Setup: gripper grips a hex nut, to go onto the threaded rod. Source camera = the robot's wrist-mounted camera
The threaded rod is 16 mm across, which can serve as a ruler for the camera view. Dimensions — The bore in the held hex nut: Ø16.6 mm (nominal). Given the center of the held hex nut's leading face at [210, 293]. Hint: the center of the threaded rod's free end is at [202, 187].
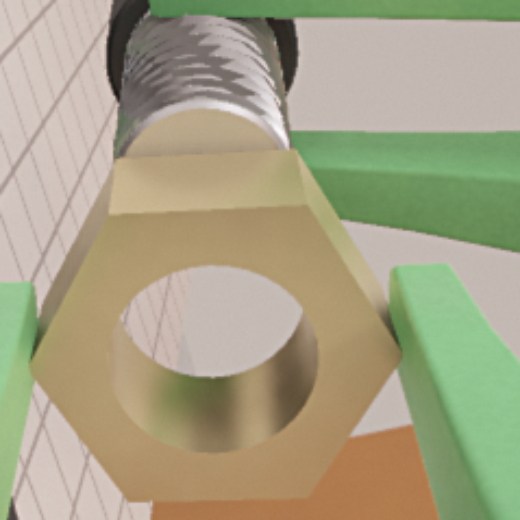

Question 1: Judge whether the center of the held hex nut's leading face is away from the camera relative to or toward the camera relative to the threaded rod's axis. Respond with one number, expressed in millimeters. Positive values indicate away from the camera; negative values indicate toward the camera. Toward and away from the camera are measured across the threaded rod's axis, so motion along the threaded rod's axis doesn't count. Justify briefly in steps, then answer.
Leading end at [210, 293], threaded rod at [202, 187]
Gap along the axis ≈ 2.0 mm
Pushed straight on, it lands at [209, 281]
Its miss has a component of 94.4 px away from the camera
Scale that way ≈ 10.05 px/mm
Offset = 94.4 / 10.05 = 9.4 mm
So: +9.4
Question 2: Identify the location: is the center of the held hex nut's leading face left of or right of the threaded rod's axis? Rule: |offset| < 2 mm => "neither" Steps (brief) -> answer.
Leading end at [210, 293], threaded rod at [202, 187]
Gap along the axis ≈ 2.0 mm
Pushed straight on, it lands at [209, 281]
Its miss has a component of 5.9 px right
Scale that way ≈ 11.57 px/mm
Offset = 5.9 / 11.57 = 0.5 mm
So: neither
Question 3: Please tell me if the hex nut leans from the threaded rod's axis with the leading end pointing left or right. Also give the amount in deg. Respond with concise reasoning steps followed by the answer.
Leading end at [210, 293]
10 mm back along its center line: [211, 342]
If it were straight, that would be at [211, 358]
The difference has a component of 0.7 px right
At about 12.35 px/mm, that's 0.7 / 12.35 = 0.1 mm
Its tail end leans asin(0.1 / 10) = 1° that way, so its leading end points left
So: Left, 1 degree
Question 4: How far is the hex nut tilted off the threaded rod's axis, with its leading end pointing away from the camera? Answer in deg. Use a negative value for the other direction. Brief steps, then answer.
If it were straight, the hex nut would be seen about 32° from end-on
It's seen about 24° from end-on
Its tail end leans 32 - 24 = 8° toward the camera, so its leading end points away from the camera
So: +8
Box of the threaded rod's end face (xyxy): [117, 108, 288, 260]
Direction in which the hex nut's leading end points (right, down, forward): [0.09, -0.46, 0.88]
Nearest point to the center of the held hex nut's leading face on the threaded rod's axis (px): [202, 198]
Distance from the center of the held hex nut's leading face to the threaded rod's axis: 9.4 mm
